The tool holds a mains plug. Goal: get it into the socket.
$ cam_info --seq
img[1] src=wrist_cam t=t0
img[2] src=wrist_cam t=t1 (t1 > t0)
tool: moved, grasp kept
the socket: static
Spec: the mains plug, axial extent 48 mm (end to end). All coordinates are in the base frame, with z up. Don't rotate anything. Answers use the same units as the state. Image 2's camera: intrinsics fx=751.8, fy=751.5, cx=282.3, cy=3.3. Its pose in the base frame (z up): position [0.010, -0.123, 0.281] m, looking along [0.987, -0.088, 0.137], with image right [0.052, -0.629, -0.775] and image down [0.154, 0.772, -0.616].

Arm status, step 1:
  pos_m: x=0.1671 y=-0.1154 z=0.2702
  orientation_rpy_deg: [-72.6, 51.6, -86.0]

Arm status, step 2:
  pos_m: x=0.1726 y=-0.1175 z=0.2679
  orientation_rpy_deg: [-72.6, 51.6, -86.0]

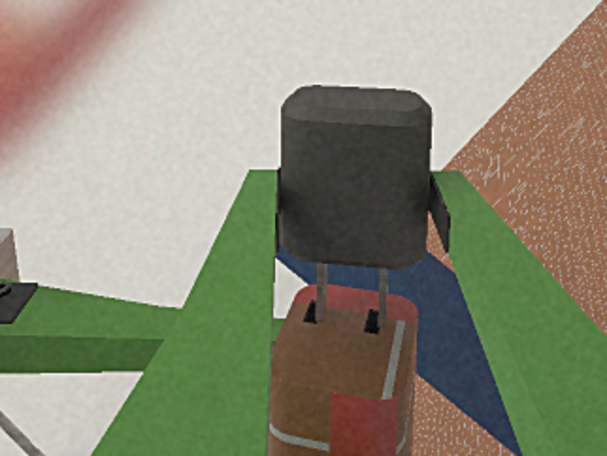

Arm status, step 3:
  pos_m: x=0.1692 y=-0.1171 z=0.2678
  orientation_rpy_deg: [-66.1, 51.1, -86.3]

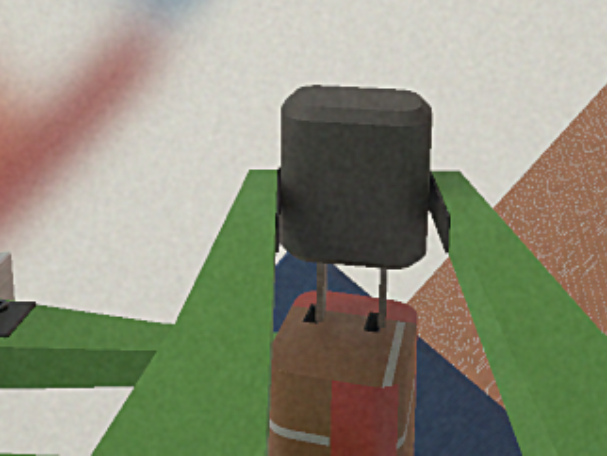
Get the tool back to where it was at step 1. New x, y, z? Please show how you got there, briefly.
Now at x=0.1692 y=-0.1171 z=0.2678
Move by x=-0.0021 y=0.0017 z=0.0024
x: 0.1692 - 0.0021 = 0.1671
y: -0.1171 + 0.0017 = -0.1154
z: 0.2678 + 0.0024 = 0.2702
Final answer: x=0.1671 y=-0.1154 z=0.2702
